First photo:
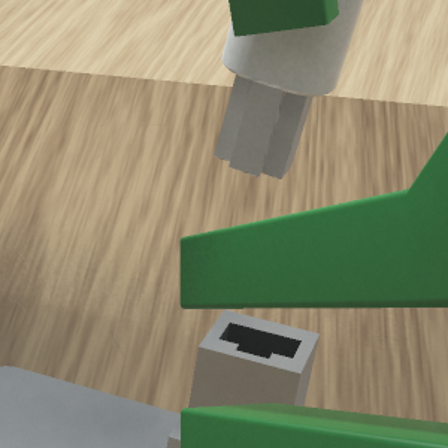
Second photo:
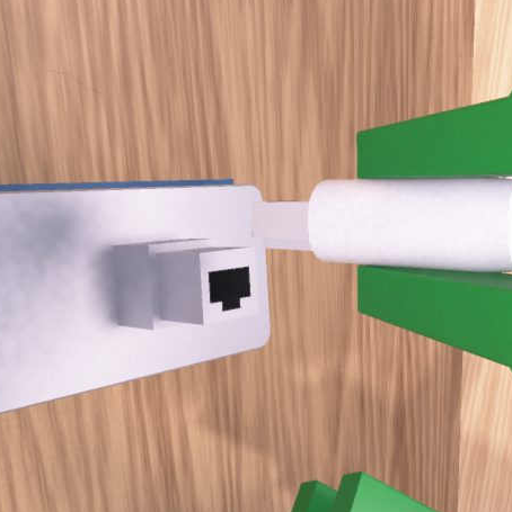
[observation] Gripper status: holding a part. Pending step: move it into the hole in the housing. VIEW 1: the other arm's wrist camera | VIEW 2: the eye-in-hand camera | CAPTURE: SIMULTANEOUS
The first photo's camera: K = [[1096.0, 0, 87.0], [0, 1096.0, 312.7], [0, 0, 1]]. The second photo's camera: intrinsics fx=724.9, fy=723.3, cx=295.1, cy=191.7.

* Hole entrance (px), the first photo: (260, 340)
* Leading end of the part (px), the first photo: (252, 162)
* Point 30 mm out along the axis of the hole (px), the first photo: (295, 159)
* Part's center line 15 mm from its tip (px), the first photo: (278, 75)
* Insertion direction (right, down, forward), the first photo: [-0.10, 0.90, 0.43]
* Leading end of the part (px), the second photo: (270, 218)
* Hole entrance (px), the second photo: (230, 284)
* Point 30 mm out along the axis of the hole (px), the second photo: (330, 289)
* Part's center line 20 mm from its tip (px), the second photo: (358, 220)
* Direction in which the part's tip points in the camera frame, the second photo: [-0.79, 0.00, 0.61]
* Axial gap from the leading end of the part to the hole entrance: 23.7 mm
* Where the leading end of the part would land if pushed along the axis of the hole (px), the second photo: (194, 221)
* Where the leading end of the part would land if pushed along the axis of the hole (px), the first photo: (229, 293)

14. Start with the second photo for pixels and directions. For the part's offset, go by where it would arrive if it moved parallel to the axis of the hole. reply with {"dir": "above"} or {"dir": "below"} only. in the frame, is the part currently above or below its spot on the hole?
{"dir": "above"}

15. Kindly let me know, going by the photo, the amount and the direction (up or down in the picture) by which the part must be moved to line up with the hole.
Down, 13.6 mm

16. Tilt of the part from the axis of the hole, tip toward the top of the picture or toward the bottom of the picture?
Up

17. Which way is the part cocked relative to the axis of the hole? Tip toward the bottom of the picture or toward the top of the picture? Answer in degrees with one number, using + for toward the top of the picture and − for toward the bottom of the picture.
3

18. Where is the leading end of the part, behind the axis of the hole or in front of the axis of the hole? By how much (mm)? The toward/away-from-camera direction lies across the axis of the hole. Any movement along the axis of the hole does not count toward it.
In front, 10.3 mm

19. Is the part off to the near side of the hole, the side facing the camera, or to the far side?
near

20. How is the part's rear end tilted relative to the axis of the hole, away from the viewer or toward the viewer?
Away

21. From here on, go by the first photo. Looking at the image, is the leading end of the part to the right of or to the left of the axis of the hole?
Left

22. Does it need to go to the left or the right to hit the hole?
right
